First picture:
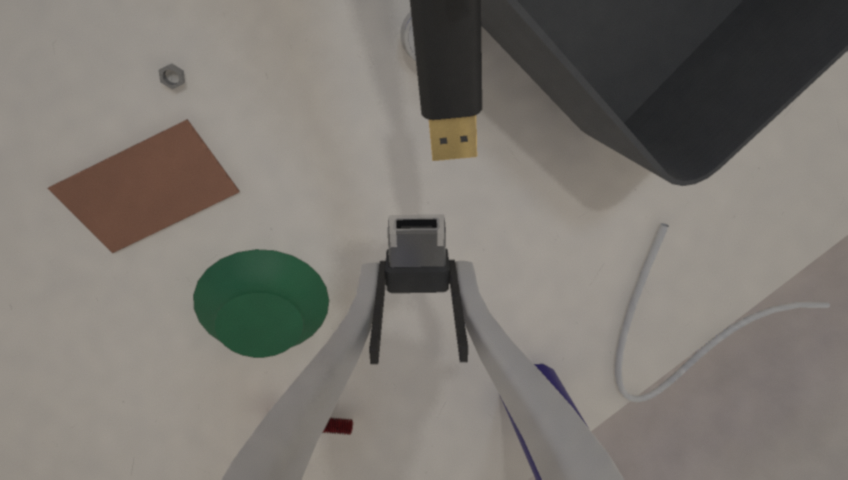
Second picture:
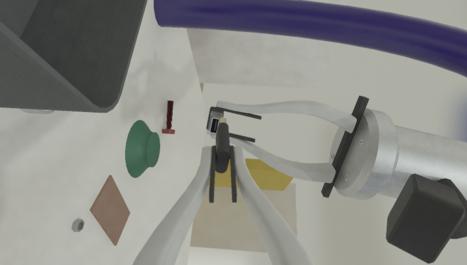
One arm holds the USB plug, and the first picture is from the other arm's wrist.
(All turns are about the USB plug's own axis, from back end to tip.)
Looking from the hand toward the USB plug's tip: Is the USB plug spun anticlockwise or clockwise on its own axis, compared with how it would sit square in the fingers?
Clockwise

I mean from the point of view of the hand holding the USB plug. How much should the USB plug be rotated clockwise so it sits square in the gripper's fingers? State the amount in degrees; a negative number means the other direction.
-12
